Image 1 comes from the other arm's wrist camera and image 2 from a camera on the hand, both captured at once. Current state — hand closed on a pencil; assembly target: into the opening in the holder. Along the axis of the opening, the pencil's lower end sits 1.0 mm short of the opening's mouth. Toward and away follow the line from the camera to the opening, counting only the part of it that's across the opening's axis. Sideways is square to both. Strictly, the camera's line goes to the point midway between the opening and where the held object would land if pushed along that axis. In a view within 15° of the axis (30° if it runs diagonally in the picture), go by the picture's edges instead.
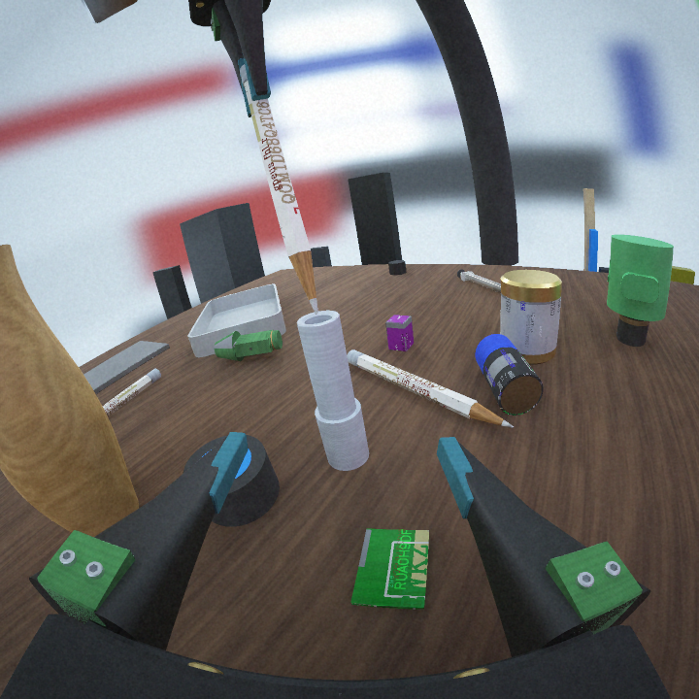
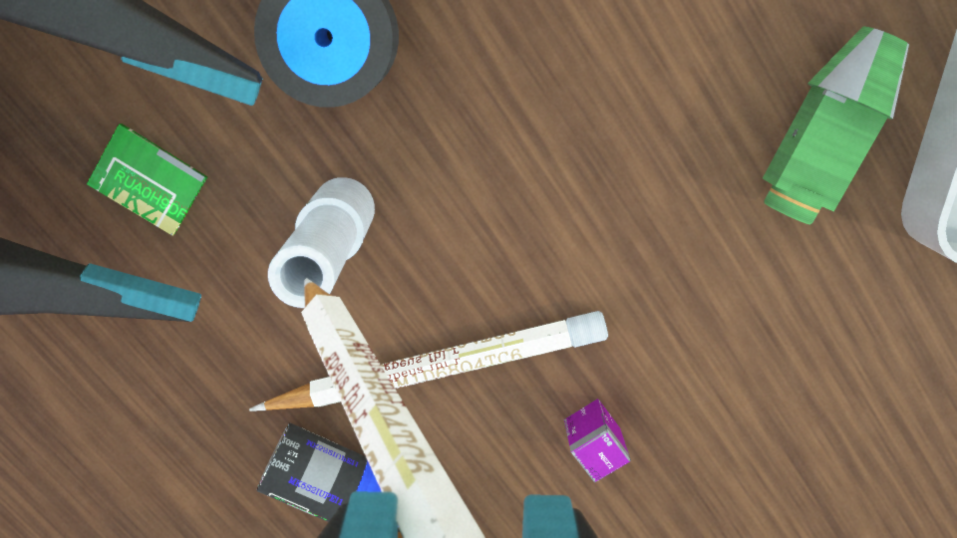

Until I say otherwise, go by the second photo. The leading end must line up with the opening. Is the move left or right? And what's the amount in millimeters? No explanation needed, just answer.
left, 2 mm

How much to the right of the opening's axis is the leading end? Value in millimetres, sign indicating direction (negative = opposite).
2

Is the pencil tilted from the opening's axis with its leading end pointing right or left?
left

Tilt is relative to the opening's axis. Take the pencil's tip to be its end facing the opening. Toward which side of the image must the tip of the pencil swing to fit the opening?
Right

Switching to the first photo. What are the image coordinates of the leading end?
[317, 314]

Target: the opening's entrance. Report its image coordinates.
[317, 317]

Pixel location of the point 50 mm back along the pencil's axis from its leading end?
[284, 197]

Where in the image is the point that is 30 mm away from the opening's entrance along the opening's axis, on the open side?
[302, 240]

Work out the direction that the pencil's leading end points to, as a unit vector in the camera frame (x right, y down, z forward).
[0.28, 0.96, 0.10]

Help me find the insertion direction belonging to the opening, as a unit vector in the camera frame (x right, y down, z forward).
[0.16, 0.89, 0.42]

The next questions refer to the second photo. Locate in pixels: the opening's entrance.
[300, 277]

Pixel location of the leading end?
[306, 280]

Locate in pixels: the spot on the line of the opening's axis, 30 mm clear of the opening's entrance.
[272, 322]

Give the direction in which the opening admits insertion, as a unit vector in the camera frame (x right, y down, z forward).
[-0.01, -0.32, 0.95]

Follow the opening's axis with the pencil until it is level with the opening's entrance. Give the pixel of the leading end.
[307, 279]

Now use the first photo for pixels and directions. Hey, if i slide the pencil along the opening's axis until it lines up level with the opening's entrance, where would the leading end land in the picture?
[317, 316]

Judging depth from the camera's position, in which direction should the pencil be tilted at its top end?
Toward the camera's position

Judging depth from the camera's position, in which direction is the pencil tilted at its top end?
Away from the camera's position

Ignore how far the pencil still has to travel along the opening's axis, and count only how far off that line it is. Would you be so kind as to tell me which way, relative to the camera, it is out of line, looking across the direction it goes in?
Away from the camera

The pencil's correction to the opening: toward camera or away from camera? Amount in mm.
Toward camera, 2 mm.
